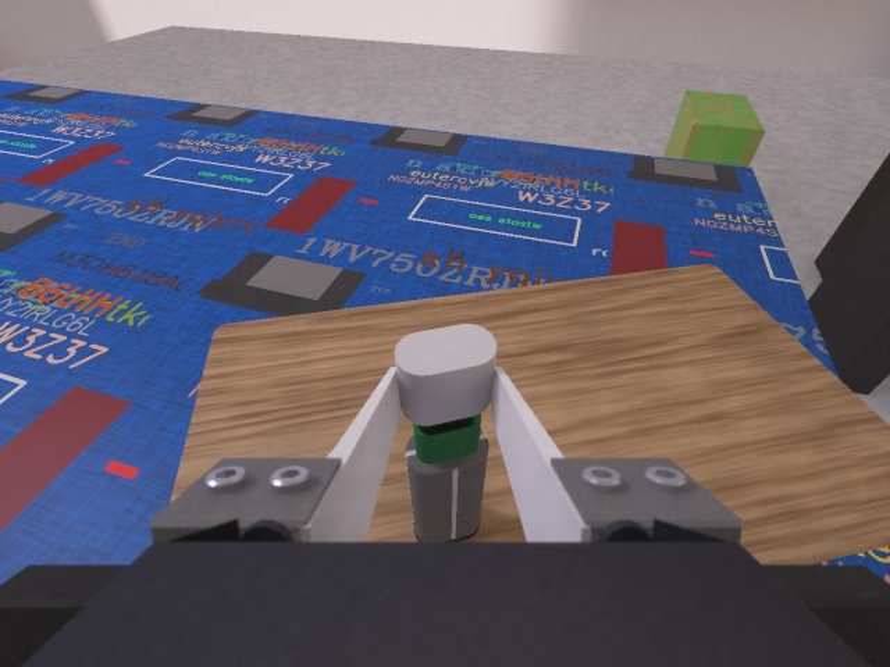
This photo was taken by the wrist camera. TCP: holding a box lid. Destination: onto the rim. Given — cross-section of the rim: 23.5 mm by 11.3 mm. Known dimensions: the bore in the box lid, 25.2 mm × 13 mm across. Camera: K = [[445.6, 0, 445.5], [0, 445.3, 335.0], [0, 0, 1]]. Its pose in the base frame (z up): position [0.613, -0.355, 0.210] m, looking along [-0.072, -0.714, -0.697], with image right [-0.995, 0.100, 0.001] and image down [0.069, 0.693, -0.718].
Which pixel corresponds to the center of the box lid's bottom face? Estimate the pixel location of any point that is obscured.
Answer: (446, 399)
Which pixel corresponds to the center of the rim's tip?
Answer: (447, 419)
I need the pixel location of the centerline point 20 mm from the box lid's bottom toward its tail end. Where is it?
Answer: (446, 357)
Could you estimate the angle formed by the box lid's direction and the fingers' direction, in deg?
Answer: 54.4°
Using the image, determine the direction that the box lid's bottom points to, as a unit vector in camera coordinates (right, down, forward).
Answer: [0.00, 0.72, 0.70]
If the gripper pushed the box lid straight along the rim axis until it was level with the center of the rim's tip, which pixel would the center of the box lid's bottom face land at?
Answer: (446, 419)
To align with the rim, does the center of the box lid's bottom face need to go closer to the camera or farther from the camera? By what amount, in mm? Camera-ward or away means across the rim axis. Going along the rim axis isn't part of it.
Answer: farther, 0.3 mm
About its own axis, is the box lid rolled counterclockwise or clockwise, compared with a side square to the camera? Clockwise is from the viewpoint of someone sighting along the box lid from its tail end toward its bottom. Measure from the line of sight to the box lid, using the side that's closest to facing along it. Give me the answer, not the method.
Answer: counterclockwise
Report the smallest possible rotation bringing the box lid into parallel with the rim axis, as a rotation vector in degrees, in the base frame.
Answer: [0, 0, 0]
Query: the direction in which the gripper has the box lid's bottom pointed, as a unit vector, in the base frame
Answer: [0.00, 0.00, -1.00]
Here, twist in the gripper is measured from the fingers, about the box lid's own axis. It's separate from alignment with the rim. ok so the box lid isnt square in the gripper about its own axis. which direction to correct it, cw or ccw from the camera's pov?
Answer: cw
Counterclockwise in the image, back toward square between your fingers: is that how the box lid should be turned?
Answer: No
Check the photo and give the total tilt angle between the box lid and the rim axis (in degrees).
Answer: 0.0°
